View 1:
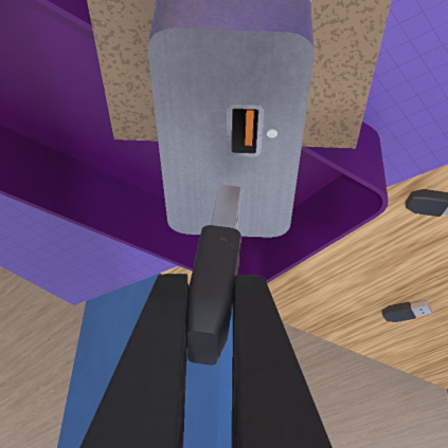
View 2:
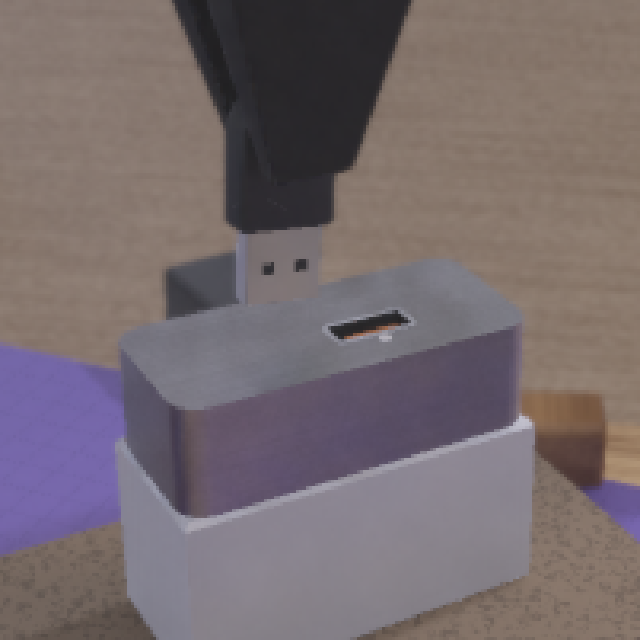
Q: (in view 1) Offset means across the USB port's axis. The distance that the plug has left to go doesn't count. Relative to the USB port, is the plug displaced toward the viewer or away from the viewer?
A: Away from the viewer
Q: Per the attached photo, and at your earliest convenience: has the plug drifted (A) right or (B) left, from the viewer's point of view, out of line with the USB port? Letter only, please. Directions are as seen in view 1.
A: B
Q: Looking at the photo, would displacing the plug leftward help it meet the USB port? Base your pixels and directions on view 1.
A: No
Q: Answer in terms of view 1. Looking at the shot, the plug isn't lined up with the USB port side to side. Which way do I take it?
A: Right
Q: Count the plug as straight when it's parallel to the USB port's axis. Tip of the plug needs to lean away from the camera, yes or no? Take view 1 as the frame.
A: No
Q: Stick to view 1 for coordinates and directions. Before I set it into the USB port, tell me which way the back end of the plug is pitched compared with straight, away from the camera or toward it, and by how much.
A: Toward the camera by 5°
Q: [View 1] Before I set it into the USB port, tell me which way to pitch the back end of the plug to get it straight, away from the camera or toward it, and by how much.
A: Away from the camera by 5°
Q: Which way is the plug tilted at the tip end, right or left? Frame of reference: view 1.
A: Right
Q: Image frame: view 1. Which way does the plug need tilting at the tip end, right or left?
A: Left
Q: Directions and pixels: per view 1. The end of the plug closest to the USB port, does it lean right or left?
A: It leans right.
